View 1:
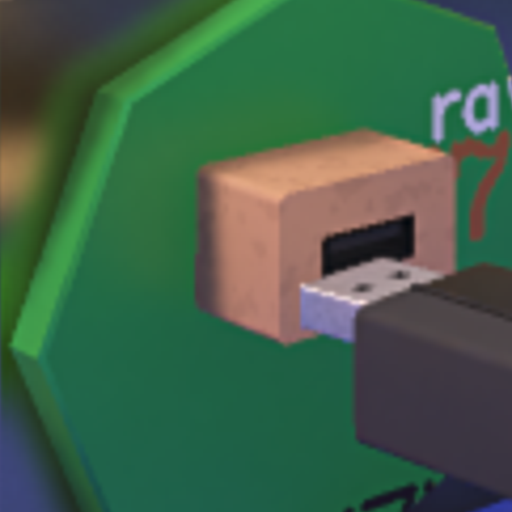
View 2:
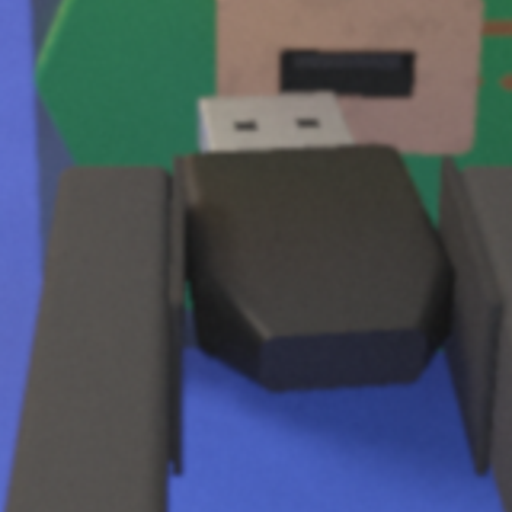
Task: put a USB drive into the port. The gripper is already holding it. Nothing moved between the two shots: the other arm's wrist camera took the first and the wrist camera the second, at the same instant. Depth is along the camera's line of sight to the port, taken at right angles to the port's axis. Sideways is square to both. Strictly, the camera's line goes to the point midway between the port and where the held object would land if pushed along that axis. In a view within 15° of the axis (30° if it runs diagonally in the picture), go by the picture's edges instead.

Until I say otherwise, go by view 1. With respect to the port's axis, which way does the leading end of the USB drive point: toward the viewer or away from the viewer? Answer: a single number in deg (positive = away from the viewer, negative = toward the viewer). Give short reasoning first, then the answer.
If it were straight, the USB drive would be seen about 42° from end-on
It's seen about 48° from end-on
Its tail end leans 48 - 42 = 6° away from the viewer, so its leading end points toward the viewer
=> -6
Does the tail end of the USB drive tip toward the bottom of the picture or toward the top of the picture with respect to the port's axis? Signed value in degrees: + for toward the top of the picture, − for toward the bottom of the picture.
4
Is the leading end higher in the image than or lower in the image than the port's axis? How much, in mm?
Lower, 5.2 mm
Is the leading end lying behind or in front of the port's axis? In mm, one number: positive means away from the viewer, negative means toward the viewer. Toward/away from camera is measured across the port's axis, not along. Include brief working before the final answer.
View 1: leading end at [341, 291], port at [369, 247]
View 2: leading end at [266, 117], port at [347, 73]
Let g be the gap along the axis, d the offset away from view 1's camera, and s the offset downward in view 1
s ≈ 5.2 mm
In view 1 it looks -1.0 mm out along the axis: 0.67 g + 0.74 d - 0.01 s = -1.0
In view 2 it looks -7.6 mm across the axis (right is positive): 0.79 d - 0.62 s = -7.6
Solving: g = 4.7 mm, d = -5.5 mm
=> -5.5
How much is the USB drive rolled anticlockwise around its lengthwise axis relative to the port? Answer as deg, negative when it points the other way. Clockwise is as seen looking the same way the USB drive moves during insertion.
0
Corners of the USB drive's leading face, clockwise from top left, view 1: [299, 285], [382, 256], [382, 298], [298, 328]
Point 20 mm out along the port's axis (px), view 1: [494, 291]
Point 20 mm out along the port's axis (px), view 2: [365, 186]
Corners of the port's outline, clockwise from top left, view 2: [279, 48], [417, 49], [414, 98], [277, 97]
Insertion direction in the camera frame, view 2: [0.02, -0.36, 0.93]
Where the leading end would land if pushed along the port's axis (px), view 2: [265, 93]
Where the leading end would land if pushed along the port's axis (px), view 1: [313, 281]
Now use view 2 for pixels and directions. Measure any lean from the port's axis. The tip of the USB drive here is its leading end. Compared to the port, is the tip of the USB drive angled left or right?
Left.
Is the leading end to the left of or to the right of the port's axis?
Left
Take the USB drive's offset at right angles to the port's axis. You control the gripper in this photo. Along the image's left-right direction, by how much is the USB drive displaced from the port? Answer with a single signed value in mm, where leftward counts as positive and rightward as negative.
+7.6 mm
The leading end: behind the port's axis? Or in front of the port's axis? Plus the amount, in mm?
Behind, 1.1 mm
